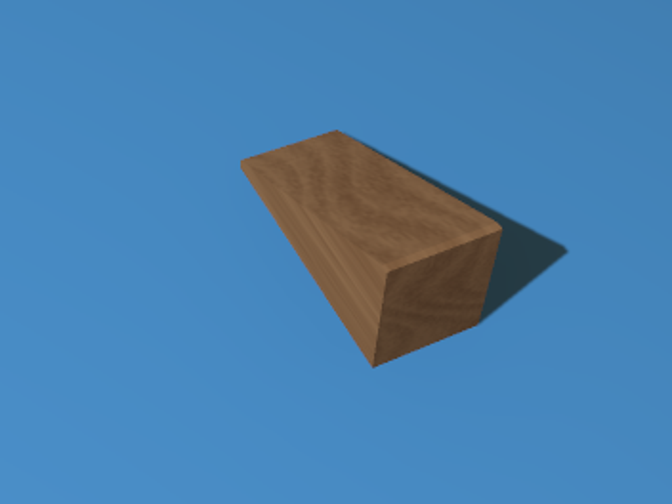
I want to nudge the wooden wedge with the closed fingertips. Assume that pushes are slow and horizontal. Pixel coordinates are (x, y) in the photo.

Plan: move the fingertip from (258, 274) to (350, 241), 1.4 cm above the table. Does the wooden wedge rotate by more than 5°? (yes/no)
no
